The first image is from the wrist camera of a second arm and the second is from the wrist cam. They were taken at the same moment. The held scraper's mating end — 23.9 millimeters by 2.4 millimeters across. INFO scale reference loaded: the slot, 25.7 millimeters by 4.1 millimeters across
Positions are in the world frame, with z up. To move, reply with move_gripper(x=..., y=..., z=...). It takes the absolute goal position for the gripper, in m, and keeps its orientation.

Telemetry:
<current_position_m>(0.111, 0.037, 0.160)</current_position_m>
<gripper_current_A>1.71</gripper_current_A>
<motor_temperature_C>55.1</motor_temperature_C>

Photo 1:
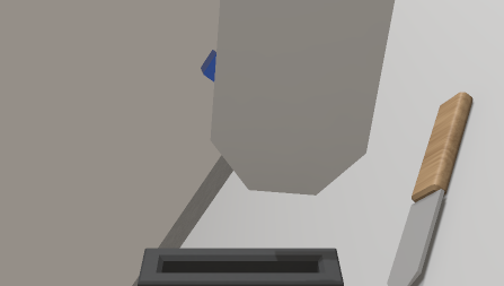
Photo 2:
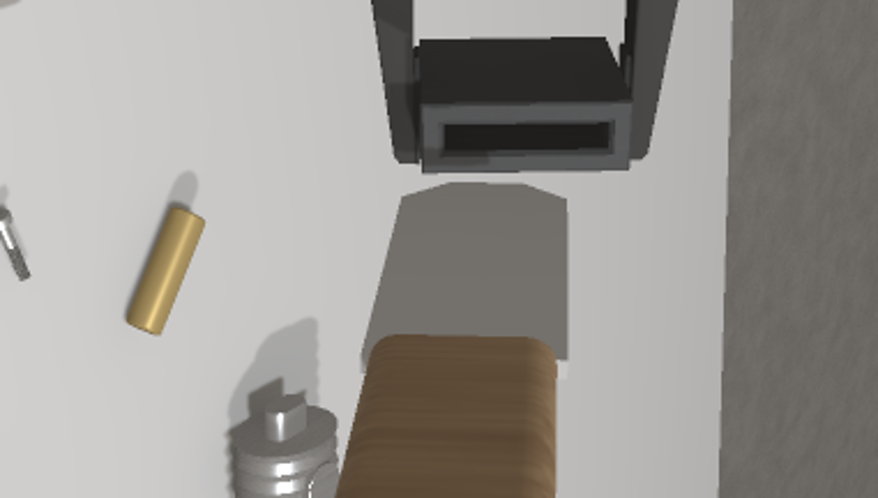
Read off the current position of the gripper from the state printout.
(0.111, 0.037, 0.160)
